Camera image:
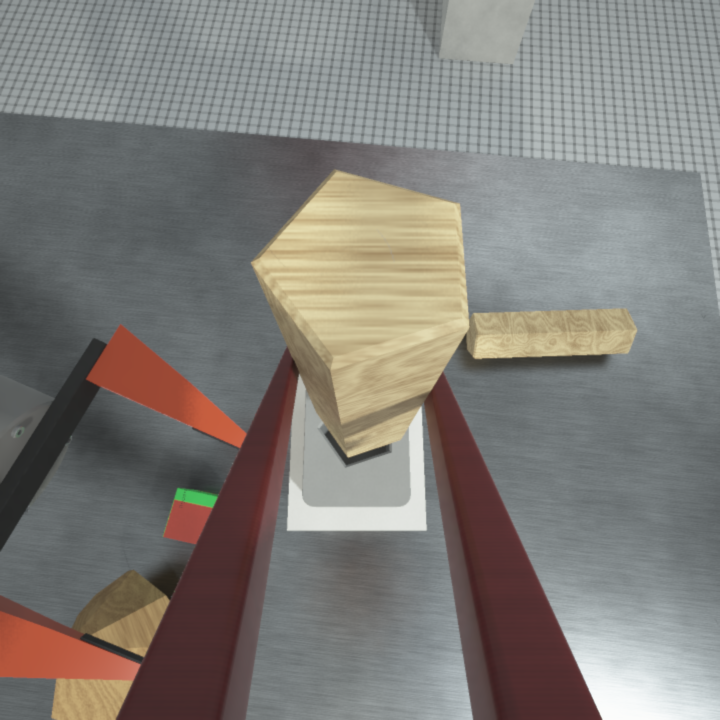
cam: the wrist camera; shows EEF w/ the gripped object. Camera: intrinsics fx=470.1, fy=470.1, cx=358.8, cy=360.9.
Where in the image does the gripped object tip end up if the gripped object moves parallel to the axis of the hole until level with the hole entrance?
x=361, y=429

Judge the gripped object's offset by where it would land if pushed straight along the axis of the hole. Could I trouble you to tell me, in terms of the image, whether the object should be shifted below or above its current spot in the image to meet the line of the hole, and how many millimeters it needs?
Above, 1.0 mm

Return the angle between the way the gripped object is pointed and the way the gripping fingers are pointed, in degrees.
54

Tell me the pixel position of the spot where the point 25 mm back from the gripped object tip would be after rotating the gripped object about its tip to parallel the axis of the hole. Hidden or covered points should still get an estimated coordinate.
x=363, y=397

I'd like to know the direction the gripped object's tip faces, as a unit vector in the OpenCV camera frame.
[0.00, 0.30, 0.95]

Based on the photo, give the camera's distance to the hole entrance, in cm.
21.0 cm

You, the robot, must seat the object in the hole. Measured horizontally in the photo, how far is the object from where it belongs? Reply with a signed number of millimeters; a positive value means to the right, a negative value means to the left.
+1.7 mm

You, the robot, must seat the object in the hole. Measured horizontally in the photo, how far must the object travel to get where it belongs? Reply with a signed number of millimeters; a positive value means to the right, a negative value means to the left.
-1.7 mm

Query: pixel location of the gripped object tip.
x=362, y=413

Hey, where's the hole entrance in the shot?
x=358, y=427
